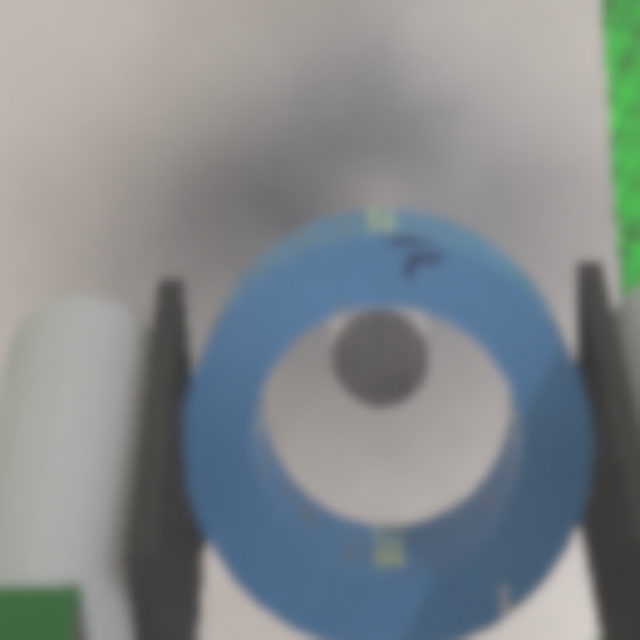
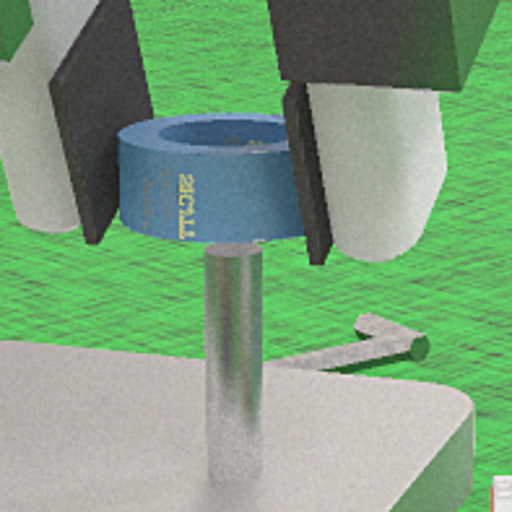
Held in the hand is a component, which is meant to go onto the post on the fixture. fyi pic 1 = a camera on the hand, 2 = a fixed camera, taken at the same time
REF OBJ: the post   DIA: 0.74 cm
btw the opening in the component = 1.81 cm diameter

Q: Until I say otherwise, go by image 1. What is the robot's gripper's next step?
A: Tilt the component's tail end 2° farther from the camera, pivoting on its leading end. Then slide it straight on.
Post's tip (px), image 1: [380, 358]
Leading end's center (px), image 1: [386, 398]
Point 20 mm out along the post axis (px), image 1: [385, 448]
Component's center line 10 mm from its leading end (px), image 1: [386, 438]
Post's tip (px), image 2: [232, 249]
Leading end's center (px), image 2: [230, 218]
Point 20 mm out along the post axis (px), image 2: [231, 94]
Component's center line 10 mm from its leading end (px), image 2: [229, 140]
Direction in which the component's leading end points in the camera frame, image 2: [0.01, 0.98, 0.19]
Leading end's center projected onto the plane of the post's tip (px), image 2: [230, 252]
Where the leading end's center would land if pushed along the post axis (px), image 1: [385, 380]
